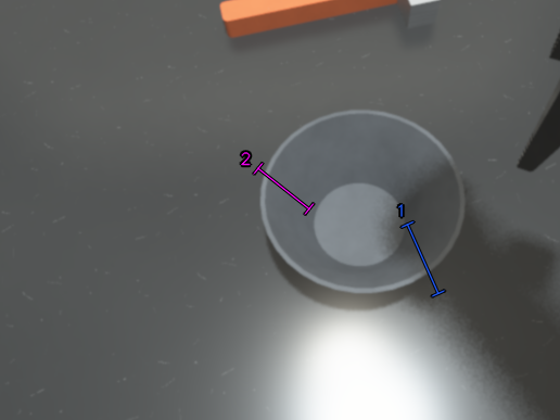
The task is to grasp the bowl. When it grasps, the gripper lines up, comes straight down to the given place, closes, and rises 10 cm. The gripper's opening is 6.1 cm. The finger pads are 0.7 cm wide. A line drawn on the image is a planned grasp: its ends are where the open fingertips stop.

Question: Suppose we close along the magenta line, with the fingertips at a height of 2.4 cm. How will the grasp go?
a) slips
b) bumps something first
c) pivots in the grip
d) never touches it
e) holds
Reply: c
